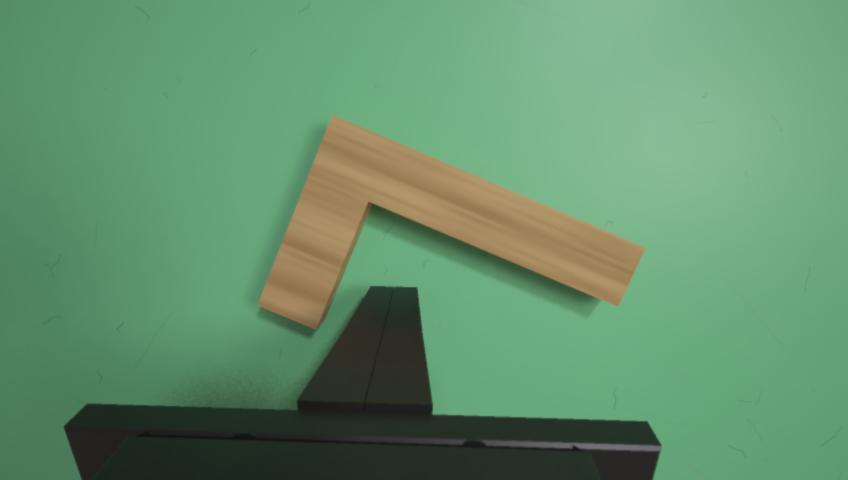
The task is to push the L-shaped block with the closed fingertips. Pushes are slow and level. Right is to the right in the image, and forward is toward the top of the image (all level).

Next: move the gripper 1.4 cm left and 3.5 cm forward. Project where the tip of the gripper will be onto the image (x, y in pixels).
(342, 180)

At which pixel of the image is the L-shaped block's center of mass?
(427, 223)

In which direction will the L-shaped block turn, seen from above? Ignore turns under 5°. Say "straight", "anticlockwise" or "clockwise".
clockwise
